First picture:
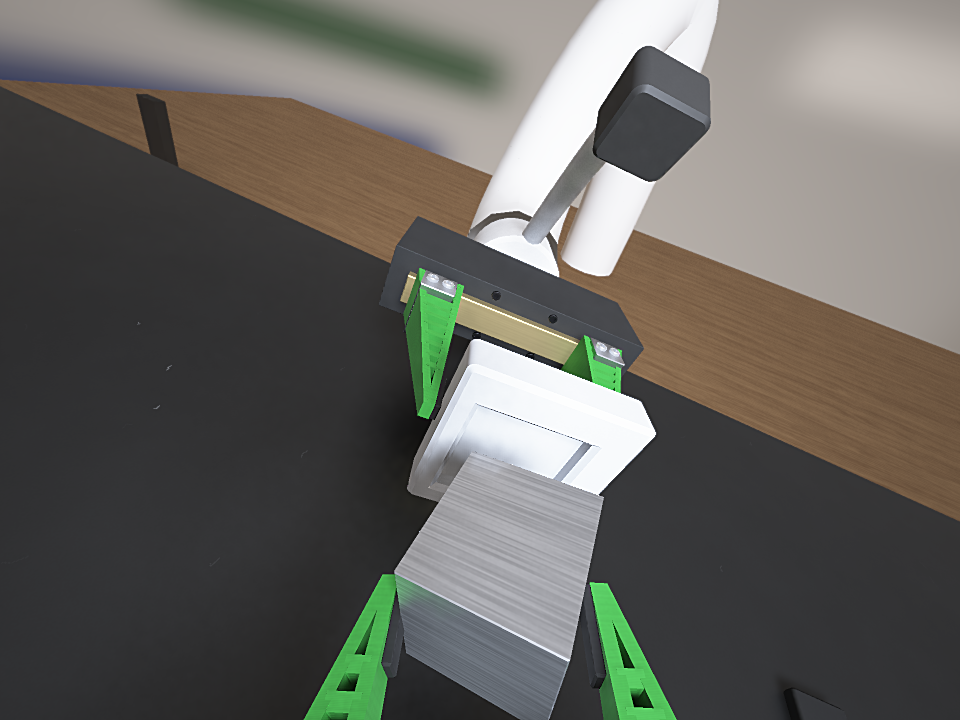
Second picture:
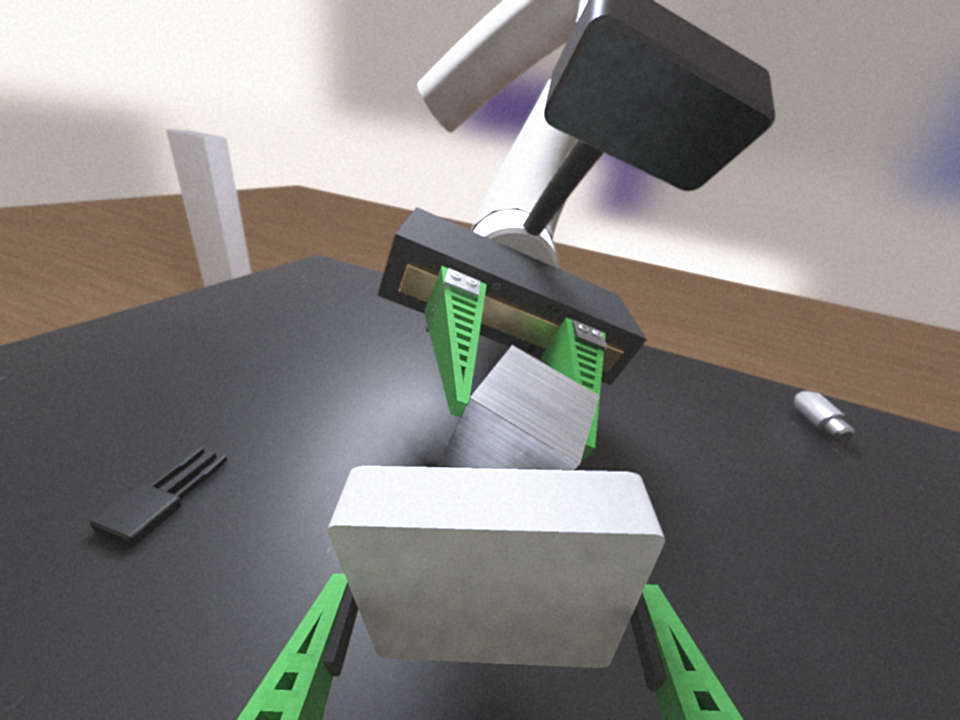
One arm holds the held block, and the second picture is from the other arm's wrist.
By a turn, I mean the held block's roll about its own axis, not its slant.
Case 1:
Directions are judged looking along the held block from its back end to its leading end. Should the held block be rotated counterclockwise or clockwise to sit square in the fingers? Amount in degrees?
3° counterclockwise

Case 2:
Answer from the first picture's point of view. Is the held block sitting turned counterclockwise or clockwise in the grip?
Clockwise

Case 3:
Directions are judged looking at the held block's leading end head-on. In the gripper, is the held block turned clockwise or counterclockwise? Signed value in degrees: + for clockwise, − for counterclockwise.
-3
